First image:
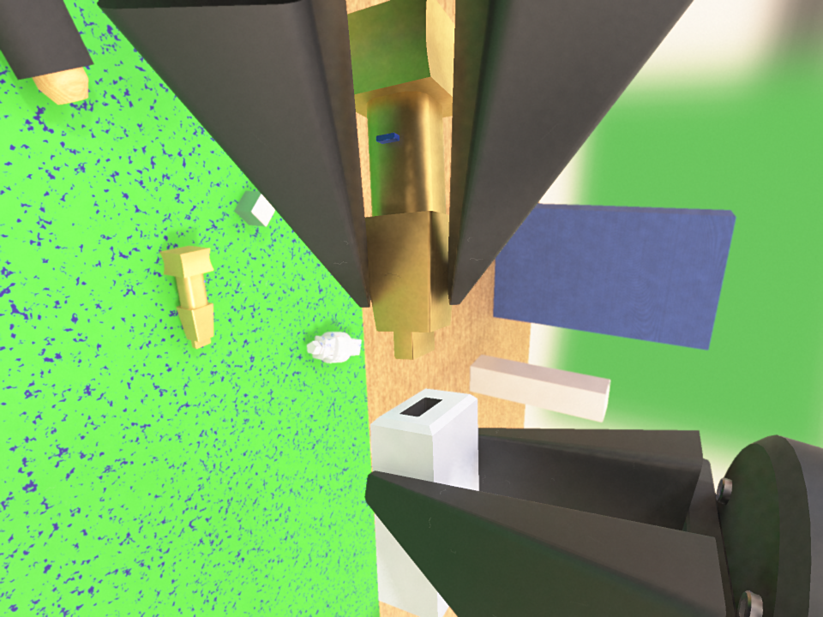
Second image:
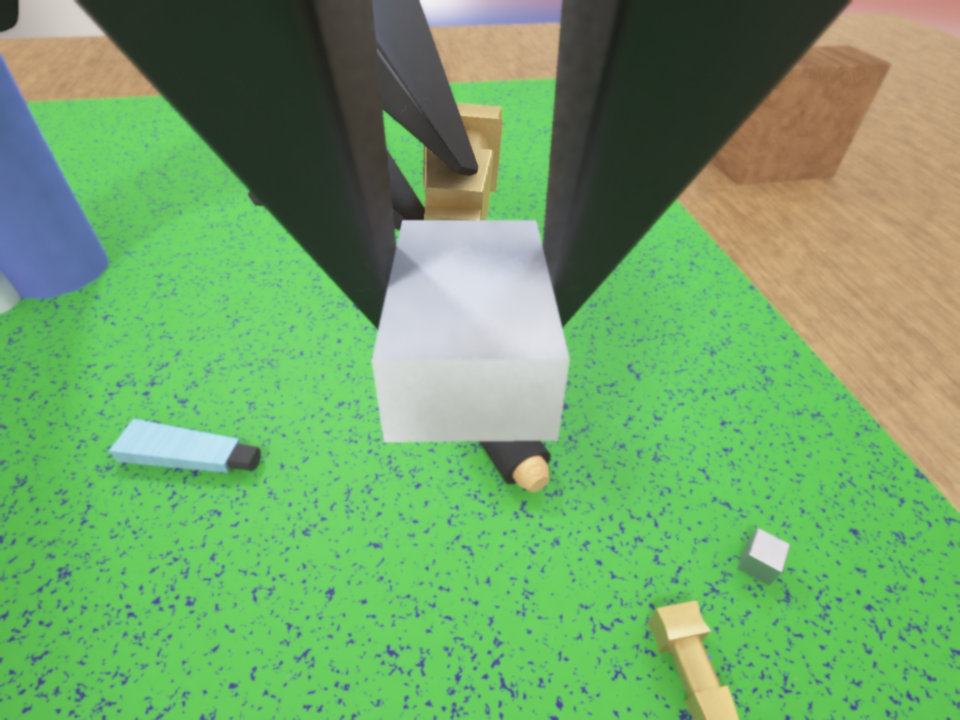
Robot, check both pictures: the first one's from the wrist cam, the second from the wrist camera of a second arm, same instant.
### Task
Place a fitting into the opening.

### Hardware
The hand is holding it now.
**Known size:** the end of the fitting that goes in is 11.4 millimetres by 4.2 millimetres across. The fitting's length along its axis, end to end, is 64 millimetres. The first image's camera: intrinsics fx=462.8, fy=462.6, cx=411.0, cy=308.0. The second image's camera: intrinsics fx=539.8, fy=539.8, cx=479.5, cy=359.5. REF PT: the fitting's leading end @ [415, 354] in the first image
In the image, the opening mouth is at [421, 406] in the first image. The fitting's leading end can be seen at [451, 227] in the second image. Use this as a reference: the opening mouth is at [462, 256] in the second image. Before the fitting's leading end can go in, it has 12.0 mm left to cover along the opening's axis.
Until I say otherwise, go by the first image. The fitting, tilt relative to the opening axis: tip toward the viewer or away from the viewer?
Toward

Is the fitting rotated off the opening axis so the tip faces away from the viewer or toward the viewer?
Toward

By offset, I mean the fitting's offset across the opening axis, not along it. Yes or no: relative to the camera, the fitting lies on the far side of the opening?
No

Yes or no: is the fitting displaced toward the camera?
Yes

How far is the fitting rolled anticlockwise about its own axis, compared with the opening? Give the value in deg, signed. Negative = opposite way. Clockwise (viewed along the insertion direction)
4

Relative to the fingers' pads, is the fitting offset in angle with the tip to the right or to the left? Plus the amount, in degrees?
1 degree right

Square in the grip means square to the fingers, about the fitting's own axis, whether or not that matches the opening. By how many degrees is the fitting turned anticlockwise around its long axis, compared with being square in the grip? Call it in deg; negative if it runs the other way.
-25

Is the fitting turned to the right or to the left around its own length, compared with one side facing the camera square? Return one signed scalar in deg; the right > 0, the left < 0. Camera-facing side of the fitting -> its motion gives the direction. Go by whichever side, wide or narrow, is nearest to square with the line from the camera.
-25
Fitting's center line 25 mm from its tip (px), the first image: [410, 232]
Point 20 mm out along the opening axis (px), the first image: [418, 314]
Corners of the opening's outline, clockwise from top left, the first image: [398, 413], [424, 397], [443, 399], [418, 417]
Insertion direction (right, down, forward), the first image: [0.03, 0.99, 0.13]
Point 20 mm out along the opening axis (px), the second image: [463, 212]
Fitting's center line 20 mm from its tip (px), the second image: [456, 192]
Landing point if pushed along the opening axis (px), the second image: [450, 255]
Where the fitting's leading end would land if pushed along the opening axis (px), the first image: [417, 409]

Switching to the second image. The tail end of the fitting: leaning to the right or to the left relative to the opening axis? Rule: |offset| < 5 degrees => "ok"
ok

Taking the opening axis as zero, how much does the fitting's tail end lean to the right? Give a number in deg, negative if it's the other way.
2
